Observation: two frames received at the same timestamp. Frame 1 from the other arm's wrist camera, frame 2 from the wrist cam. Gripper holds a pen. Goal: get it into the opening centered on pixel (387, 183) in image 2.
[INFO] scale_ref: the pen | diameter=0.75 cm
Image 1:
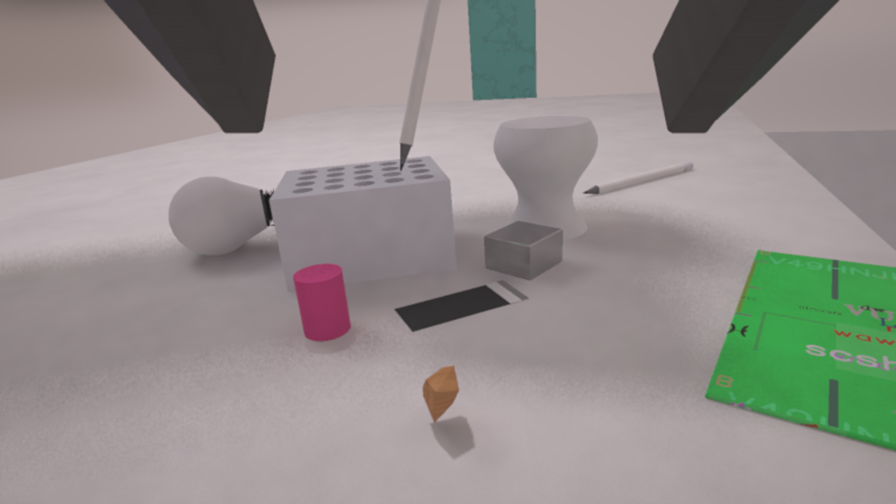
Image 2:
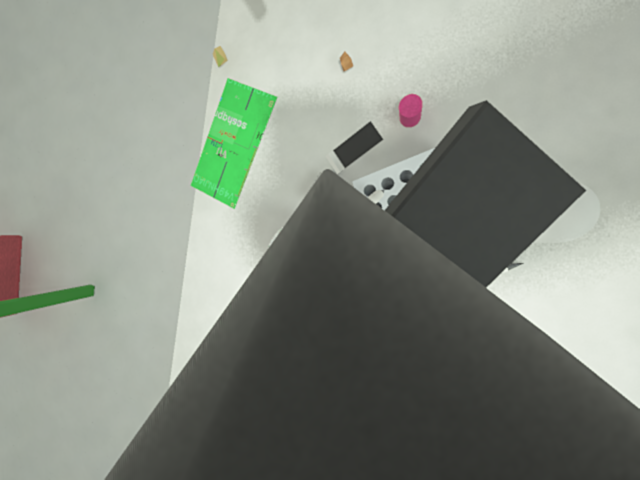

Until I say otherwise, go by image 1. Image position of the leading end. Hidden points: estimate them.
[400, 170]

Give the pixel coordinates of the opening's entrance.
[394, 180]

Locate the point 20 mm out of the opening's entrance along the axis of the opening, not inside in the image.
[390, 142]

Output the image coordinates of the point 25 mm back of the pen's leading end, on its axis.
[409, 124]

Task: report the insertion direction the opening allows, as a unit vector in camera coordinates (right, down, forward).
[0.07, 0.93, 0.36]

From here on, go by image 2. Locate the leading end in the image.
[384, 189]

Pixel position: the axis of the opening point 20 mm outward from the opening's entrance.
[385, 180]

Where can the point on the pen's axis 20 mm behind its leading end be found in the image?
[376, 196]

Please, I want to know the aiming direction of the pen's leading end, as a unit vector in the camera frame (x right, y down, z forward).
[0.48, -0.40, 0.78]

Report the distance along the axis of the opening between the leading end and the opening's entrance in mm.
4 mm

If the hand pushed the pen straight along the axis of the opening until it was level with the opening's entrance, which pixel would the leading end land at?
[384, 190]

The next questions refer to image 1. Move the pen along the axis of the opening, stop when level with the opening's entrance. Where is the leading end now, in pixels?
[401, 177]

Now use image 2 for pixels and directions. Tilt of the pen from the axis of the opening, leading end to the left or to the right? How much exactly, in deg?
12.1 degrees right

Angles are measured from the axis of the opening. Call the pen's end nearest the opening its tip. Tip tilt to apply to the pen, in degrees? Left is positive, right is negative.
+12.1°

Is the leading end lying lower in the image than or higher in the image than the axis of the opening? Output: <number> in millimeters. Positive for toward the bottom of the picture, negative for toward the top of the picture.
6

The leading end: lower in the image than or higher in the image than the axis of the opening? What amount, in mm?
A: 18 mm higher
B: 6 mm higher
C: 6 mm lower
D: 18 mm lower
C

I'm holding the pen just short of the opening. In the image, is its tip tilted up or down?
Up

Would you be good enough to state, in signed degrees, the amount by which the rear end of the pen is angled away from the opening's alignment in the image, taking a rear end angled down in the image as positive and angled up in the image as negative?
+20.6°
